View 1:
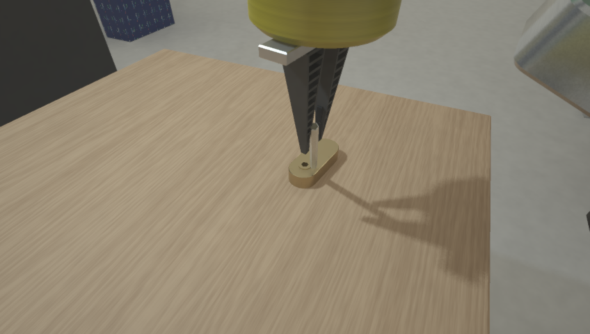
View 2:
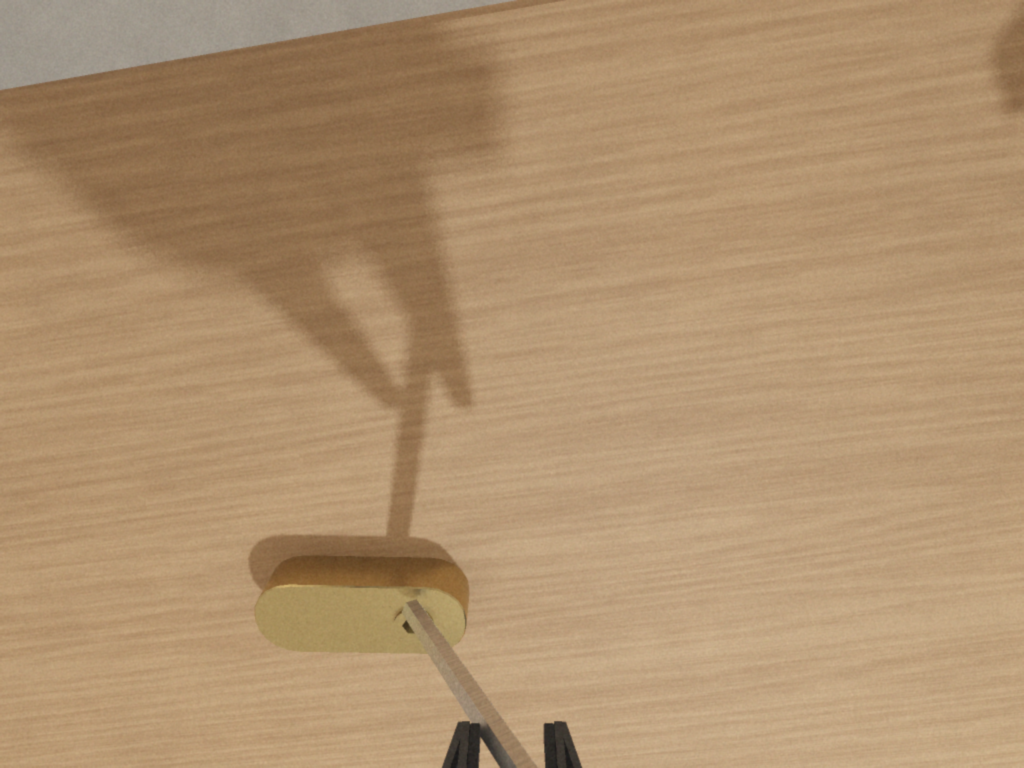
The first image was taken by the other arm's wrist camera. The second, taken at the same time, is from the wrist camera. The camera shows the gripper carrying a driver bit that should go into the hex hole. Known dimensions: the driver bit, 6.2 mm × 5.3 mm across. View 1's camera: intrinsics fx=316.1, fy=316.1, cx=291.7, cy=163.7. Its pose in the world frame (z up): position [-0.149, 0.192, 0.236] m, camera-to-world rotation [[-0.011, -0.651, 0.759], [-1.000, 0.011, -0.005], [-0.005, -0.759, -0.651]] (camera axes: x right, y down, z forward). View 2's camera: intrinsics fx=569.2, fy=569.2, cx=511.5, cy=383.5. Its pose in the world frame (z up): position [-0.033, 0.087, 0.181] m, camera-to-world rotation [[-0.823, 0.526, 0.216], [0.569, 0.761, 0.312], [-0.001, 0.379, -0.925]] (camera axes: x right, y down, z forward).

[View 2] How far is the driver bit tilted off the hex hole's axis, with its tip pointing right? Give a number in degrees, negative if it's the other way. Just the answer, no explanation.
-23

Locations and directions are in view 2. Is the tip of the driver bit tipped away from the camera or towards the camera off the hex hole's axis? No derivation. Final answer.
away

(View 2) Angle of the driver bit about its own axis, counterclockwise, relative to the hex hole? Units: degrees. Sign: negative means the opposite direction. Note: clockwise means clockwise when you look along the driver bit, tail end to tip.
1

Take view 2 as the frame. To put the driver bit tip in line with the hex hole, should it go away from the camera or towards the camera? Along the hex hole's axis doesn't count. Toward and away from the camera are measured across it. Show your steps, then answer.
View 2: tip at [411, 608], hex hole at [413, 626]
View 1: tip at [313, 166], hex hole at [304, 164]
Let g be the gap along the axis, d the offset away from view 2's camera, and s the offset to the right in view 2
s ≈ -1.6 mm
In view 2 it looks -4.4 mm out along the axis: 0.72 g + 0.69 d = -4.4
In view 1 it looks 7.7 mm across the axis (right is positive): -0.72 d - 0.7 s = 7.7
Solving: g = 2.6 mm, d = -9.1 mm
So: away

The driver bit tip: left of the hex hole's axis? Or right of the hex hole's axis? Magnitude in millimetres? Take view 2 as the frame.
1.6 mm left

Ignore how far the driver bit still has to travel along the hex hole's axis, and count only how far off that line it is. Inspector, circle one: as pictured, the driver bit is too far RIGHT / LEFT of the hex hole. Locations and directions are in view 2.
Left
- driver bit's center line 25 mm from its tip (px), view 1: [313, 156]
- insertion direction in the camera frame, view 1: [0.01, 0.76, 0.65]
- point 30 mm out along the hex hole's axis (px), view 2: [394, 718]
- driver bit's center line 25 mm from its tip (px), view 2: [441, 653]
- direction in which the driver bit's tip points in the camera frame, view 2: [-0.46, -0.10, 0.88]
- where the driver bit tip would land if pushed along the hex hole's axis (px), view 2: [413, 601]
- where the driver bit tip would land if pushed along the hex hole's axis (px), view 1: [313, 168]

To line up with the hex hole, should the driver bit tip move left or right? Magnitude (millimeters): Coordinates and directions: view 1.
7.8 mm left
